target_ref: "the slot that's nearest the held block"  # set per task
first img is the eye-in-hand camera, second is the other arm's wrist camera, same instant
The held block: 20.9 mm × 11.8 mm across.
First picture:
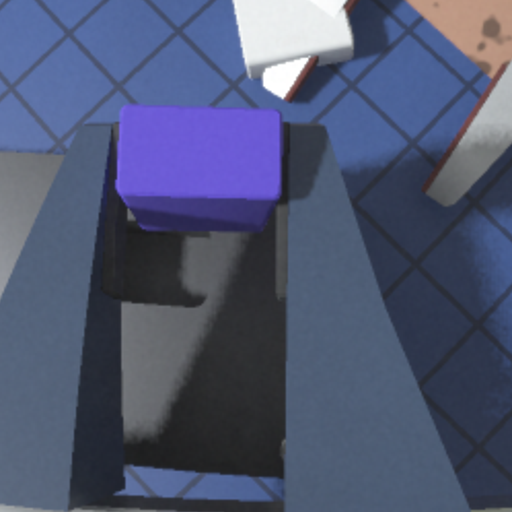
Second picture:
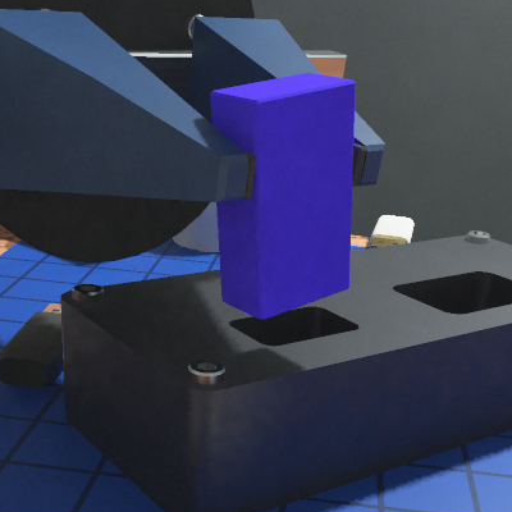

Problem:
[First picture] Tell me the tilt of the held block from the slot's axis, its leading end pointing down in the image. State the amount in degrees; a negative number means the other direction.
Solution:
0
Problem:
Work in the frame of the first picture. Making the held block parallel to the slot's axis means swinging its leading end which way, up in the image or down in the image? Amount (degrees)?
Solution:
0 degrees
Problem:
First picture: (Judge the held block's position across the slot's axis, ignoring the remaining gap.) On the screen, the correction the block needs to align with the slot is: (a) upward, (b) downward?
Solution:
(b) downward
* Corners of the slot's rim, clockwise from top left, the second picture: (223, 321), (317, 305), (364, 328), (268, 347)
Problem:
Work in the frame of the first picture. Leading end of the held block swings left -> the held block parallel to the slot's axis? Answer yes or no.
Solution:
No
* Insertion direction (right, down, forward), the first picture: [0.00, 0.24, 0.97]
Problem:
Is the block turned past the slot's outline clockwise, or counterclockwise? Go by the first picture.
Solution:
counterclockwise
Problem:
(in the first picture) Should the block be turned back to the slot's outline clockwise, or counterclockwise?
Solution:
clockwise
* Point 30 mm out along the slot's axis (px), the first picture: (100, 241)
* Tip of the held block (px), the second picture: (286, 295)
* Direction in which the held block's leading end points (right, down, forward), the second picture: [0.04, 0.84, 0.55]
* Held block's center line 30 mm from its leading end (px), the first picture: (200, 158)
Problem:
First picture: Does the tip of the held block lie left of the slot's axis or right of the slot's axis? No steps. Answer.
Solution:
Right
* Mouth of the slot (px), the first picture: (143, 262)
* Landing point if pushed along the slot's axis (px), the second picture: (280, 353)
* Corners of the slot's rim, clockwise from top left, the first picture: (84, 216), (212, 224), (206, 308), (77, 298)
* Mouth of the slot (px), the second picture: (294, 325)
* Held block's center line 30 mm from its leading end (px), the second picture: (283, 118)
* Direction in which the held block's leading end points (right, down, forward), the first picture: [-0.12, 0.23, 0.96]
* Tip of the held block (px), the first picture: (202, 196)
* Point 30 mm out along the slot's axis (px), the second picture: (310, 170)
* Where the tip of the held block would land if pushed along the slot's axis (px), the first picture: (211, 207)
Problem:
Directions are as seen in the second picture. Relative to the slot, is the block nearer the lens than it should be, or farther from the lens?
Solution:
Nearer
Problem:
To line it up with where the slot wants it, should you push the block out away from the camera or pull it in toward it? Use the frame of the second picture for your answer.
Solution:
Push out
